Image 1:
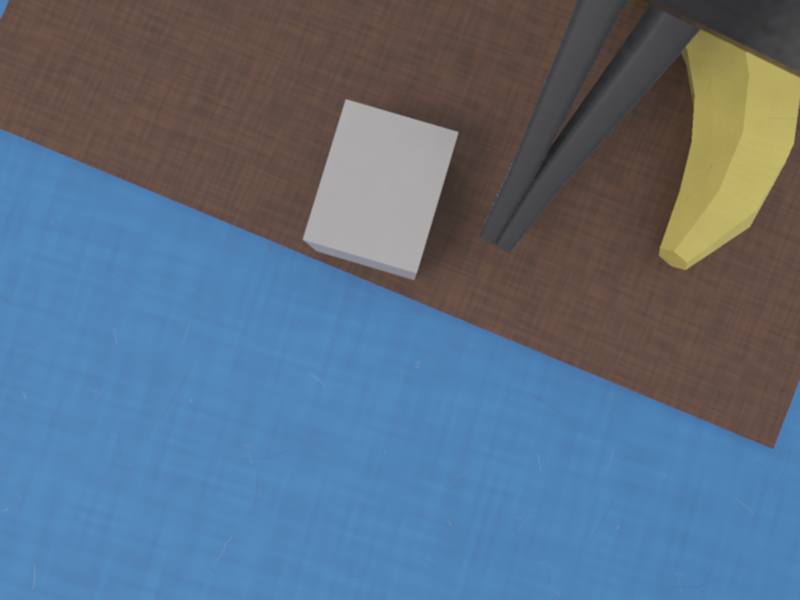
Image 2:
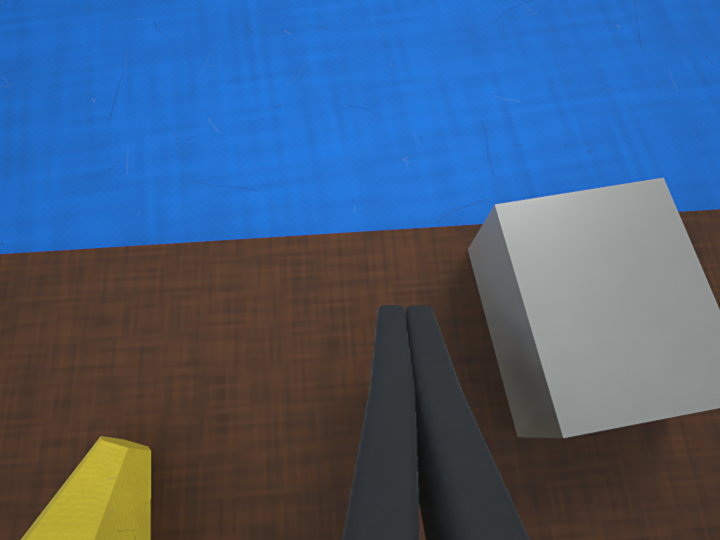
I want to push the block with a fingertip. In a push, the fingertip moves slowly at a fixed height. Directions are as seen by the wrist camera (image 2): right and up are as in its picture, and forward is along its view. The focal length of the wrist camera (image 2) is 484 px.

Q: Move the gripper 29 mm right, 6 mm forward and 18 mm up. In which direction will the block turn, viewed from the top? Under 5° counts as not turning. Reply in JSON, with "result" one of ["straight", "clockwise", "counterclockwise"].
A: {"result": "clockwise"}

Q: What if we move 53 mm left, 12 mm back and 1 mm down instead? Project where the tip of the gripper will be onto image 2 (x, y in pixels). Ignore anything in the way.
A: (140, 354)

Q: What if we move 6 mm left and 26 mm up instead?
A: (376, 223)

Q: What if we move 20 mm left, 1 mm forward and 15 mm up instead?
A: (315, 274)

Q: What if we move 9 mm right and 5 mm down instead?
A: (443, 364)
